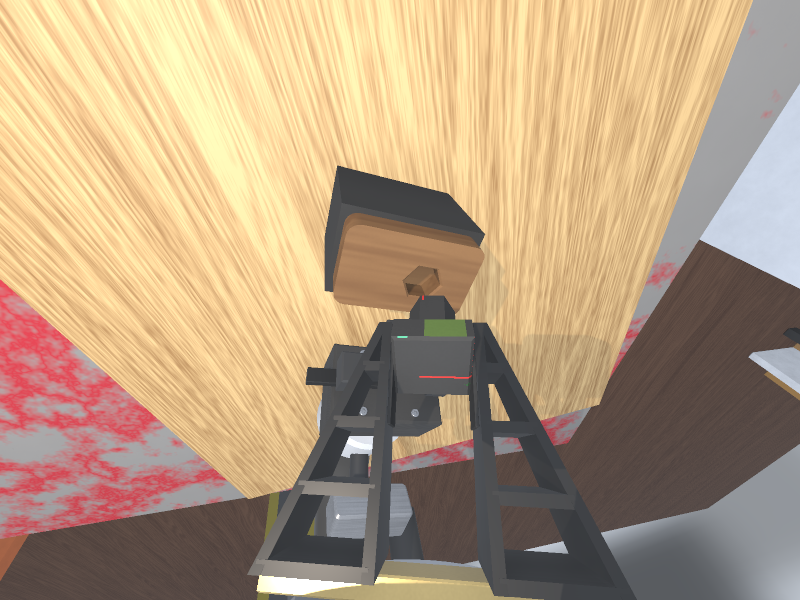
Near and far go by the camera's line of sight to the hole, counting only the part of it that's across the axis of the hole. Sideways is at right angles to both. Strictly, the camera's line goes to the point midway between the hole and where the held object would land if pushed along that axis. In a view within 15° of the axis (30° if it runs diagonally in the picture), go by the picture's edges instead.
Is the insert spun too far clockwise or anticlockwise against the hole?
anticlockwise
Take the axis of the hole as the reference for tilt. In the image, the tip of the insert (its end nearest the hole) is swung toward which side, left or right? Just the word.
right
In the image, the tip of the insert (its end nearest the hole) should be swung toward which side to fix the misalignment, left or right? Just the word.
left
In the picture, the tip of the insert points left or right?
right
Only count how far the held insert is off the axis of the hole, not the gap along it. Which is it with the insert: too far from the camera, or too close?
Too close to the camera, 3.7 mm.
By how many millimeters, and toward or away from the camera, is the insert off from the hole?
3.7 mm toward the camera.
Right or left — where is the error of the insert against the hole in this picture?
Left
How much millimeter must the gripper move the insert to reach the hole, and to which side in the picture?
1.0 mm to the right
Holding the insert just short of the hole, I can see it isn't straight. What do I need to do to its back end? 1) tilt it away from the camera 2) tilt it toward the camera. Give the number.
1
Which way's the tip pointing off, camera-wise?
Away from the camera.
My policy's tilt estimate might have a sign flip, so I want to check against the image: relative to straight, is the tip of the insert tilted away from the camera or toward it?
The tip is tilted away from the camera.
